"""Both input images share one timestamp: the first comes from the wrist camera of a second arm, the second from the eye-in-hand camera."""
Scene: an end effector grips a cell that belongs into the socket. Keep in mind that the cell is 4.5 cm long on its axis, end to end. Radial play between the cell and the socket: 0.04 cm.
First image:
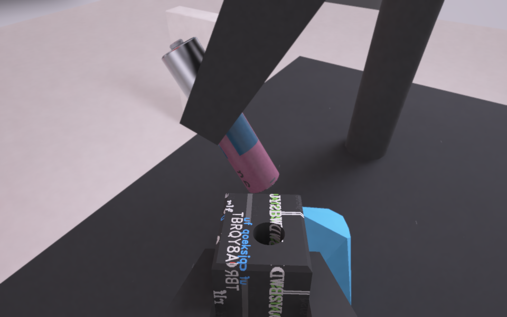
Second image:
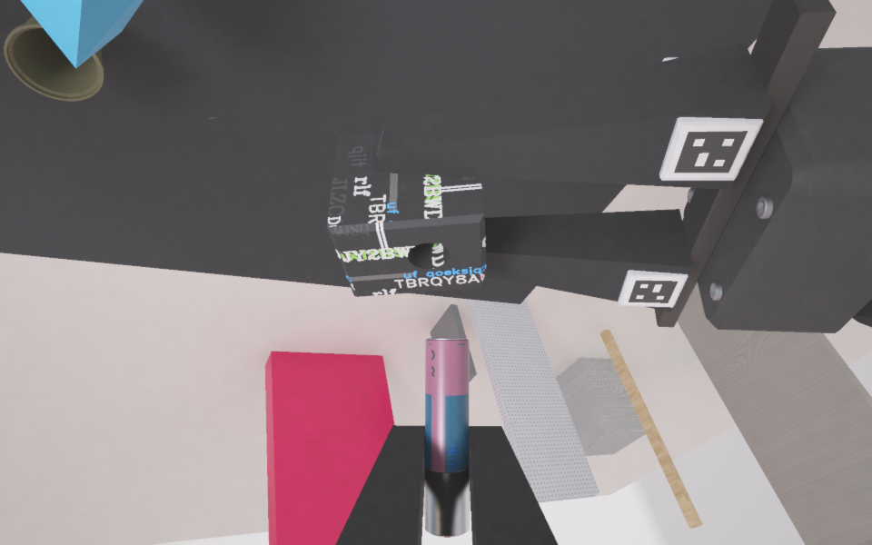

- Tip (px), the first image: (264, 182)
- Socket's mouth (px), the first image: (268, 233)
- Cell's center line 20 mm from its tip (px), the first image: (228, 126)
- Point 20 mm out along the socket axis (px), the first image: (270, 185)
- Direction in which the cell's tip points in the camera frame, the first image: [0.50, 0.79, 0.35]
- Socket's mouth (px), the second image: (428, 256)
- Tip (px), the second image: (447, 338)
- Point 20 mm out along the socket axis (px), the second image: (430, 321)
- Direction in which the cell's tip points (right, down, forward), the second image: [0.00, -0.99, 0.10]
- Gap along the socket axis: 23.9 mm
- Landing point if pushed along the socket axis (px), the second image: (443, 259)
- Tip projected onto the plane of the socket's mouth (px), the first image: (262, 241)
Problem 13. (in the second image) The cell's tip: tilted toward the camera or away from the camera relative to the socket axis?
Toward
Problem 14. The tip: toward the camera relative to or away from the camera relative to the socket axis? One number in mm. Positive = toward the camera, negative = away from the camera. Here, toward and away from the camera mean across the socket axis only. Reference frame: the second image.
-1.7
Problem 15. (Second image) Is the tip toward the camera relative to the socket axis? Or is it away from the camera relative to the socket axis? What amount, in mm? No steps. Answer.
Away, 1.7 mm
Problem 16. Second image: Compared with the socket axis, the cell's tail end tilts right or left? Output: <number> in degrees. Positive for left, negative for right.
2
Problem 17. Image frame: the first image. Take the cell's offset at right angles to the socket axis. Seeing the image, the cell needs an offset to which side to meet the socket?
The right
